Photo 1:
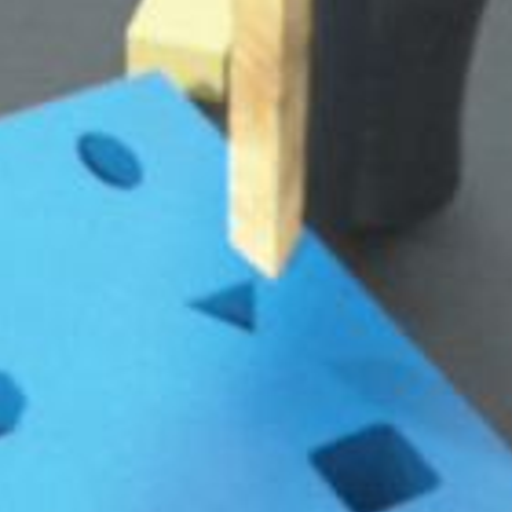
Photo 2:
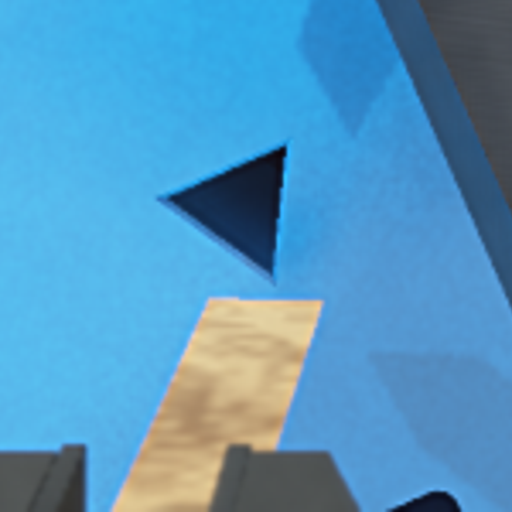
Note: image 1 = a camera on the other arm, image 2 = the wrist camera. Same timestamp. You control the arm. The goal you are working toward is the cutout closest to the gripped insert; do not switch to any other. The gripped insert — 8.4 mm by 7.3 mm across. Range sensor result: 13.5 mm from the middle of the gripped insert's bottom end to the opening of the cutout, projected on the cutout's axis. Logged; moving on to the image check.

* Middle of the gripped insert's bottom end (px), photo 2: (266, 332)
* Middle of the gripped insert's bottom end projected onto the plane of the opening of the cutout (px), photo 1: (261, 334)
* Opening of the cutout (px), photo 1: (232, 303)
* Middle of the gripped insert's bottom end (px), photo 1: (267, 251)
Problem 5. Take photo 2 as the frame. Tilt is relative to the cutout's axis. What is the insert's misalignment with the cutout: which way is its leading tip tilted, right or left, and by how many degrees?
Right, 2 degrees
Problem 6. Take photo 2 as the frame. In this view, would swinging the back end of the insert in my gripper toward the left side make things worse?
Yes
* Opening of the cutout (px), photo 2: (241, 207)
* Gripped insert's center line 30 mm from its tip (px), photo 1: (273, 38)
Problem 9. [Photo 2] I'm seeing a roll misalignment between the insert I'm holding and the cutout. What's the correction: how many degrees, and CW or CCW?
24° CCW
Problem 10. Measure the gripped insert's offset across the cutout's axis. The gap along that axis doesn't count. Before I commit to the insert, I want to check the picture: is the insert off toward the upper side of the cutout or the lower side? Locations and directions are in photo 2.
It's off toward the lower side in the picture.
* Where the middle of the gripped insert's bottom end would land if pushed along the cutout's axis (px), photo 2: (279, 283)
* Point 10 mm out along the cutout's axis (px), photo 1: (236, 242)
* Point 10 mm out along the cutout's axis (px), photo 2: (230, 239)
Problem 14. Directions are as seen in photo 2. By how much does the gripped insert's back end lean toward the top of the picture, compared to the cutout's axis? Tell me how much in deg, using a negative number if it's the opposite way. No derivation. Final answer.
-1
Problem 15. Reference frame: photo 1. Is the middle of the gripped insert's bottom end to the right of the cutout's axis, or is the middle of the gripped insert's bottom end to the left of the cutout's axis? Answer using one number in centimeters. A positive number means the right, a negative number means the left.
0.39
